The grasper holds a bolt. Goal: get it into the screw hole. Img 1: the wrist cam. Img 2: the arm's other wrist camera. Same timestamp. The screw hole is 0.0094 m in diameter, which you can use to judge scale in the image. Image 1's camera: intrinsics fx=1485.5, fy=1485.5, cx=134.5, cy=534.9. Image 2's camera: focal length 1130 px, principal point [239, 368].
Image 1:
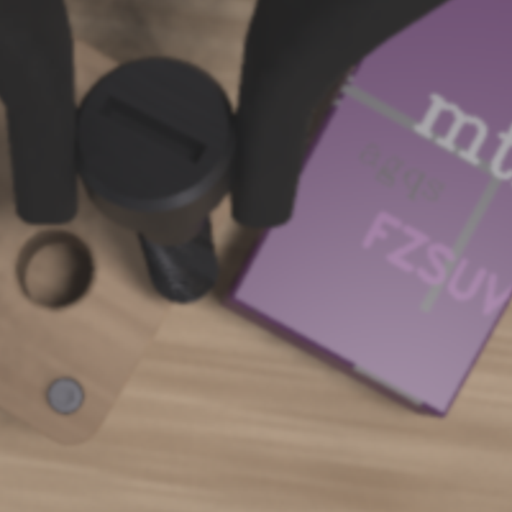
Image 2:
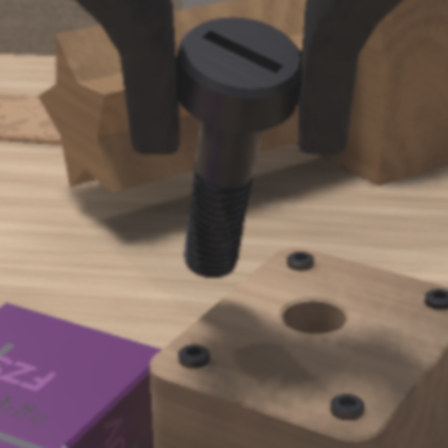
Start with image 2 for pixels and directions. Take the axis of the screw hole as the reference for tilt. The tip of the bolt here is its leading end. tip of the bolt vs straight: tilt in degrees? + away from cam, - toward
+17°
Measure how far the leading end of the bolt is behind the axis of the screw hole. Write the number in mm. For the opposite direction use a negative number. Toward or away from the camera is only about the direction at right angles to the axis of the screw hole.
0.6
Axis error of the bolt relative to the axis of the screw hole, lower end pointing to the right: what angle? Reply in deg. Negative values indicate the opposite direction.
-8
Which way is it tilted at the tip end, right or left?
left
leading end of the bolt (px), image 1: [184, 272]
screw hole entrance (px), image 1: [54, 268]
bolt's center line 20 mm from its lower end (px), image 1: [168, 200]
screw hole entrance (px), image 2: [314, 314]
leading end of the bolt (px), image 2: [210, 260]
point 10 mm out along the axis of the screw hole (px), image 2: [317, 254]
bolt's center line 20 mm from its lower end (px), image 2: [227, 152]
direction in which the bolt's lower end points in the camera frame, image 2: [-0.13, 0.62, 0.78]
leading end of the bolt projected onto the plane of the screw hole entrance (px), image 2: [211, 311]
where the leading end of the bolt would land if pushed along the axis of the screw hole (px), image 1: [181, 277]
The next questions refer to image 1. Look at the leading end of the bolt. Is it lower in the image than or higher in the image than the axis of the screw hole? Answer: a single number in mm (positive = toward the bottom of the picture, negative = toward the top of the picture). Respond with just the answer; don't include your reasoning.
1.1
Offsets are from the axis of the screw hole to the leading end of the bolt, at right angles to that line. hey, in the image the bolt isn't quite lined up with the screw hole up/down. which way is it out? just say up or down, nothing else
down
